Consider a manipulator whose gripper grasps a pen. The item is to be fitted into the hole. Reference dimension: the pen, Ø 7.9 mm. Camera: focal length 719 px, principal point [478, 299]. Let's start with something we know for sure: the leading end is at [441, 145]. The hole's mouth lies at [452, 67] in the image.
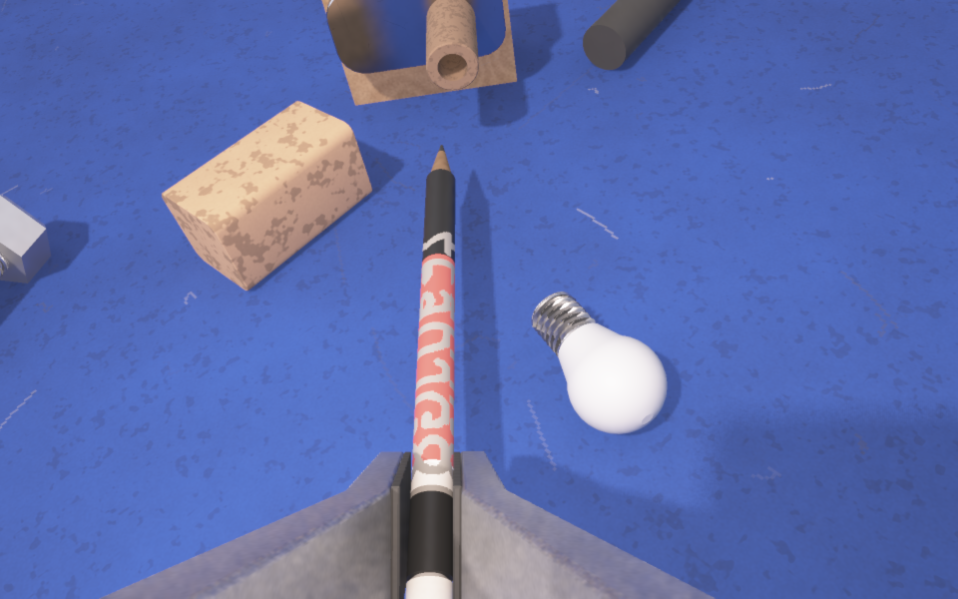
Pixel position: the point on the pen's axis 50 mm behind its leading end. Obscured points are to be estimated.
[438, 271]
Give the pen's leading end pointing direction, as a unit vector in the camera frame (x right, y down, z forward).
[-0.02, -0.74, 0.67]
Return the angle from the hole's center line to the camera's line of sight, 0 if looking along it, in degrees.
31°
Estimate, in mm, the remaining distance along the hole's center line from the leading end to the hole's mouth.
17 mm
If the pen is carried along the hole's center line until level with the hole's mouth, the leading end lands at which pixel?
[441, 110]
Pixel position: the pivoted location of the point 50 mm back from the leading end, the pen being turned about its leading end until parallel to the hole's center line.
[443, 274]
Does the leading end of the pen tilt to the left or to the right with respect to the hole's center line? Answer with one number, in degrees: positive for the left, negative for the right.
-1
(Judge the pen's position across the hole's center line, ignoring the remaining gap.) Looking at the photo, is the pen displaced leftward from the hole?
Yes
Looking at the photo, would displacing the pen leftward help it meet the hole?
No
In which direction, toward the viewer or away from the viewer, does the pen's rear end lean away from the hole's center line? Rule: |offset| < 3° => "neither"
neither
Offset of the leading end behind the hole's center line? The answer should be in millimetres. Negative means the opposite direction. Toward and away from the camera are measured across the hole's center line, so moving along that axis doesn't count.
+14
